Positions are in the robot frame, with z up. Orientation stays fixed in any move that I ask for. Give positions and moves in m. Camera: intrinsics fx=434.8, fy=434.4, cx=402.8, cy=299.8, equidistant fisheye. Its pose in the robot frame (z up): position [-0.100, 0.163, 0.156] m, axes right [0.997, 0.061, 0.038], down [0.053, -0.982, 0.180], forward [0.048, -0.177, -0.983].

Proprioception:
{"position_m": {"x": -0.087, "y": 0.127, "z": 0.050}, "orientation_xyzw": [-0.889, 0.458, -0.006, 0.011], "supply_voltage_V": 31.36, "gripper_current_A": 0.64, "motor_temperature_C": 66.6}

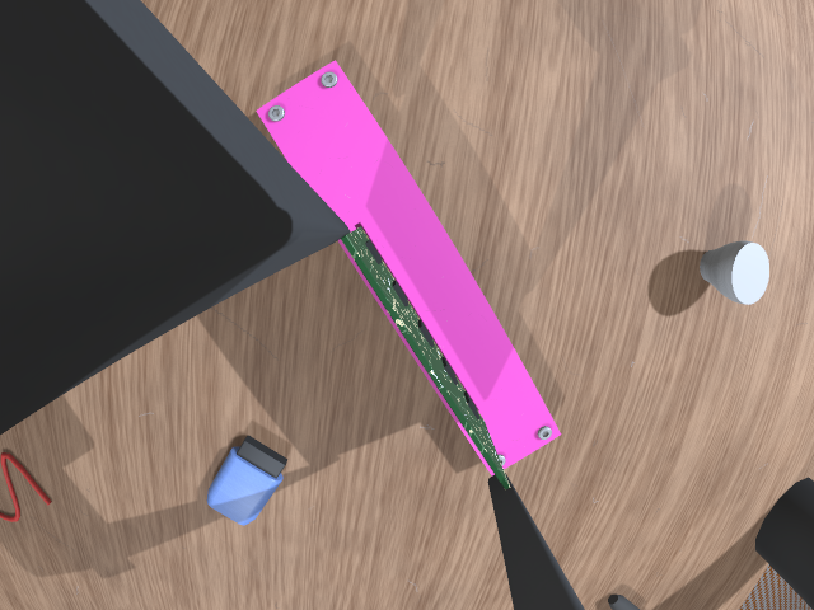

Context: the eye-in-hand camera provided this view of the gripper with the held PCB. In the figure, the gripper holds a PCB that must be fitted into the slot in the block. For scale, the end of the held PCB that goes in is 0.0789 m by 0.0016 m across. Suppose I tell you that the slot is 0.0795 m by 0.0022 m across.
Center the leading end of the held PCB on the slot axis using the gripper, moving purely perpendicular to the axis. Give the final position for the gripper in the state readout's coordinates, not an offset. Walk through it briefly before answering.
Now at {"x": -0.087, "y": 0.127, "z": 0.050}
Move by {"x": -0.001, "y": 0.001, "z": 0.000}
x: -0.087 - 0.001 = -0.088
y: 0.127 + 0.001 = 0.128
z: 0.050 + 0.000 = 0.050
Final answer: {"x": -0.088, "y": 0.128, "z": 0.050}
